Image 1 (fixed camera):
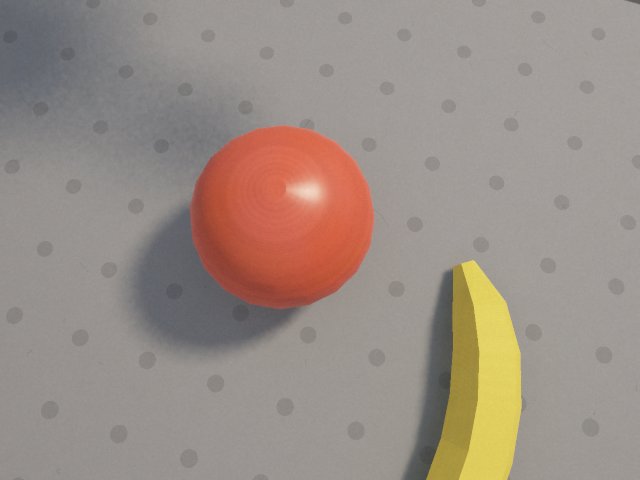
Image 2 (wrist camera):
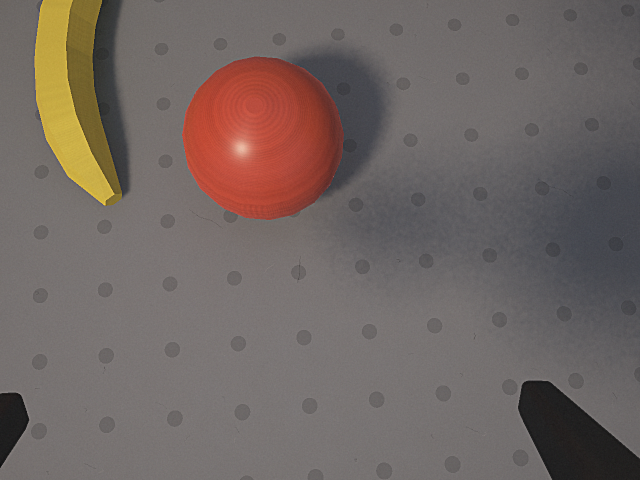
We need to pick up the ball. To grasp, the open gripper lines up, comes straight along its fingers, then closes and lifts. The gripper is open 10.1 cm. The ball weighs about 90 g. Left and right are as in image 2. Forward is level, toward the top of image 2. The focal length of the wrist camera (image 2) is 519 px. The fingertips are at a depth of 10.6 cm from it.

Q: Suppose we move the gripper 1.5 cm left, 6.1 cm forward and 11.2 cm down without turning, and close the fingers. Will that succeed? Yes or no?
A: No
